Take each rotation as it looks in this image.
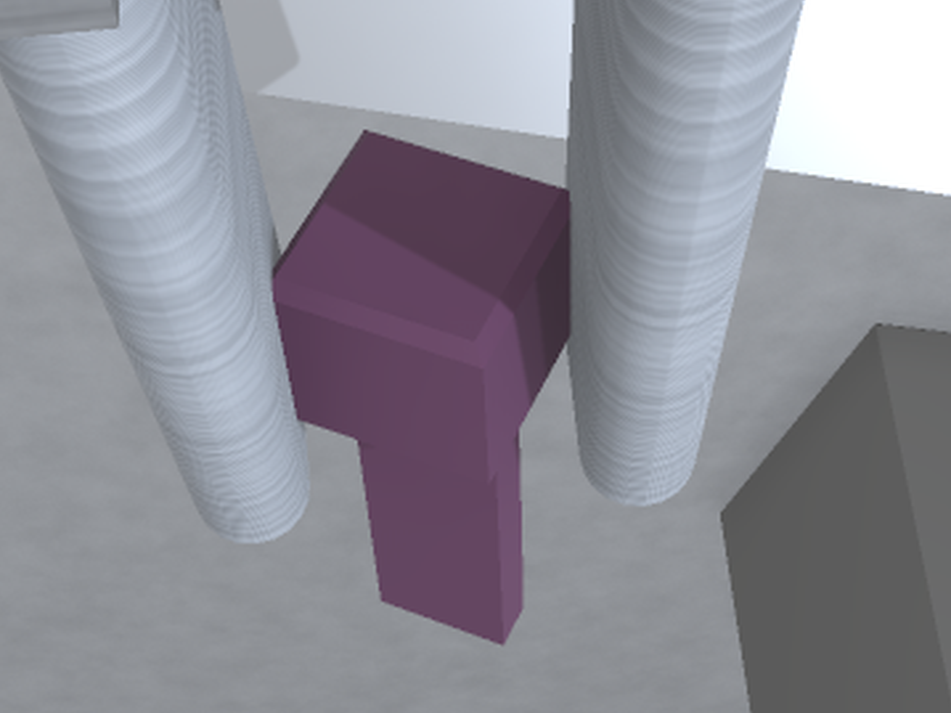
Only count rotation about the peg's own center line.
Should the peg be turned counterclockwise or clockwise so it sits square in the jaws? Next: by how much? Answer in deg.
Counterclockwise, 29 degrees
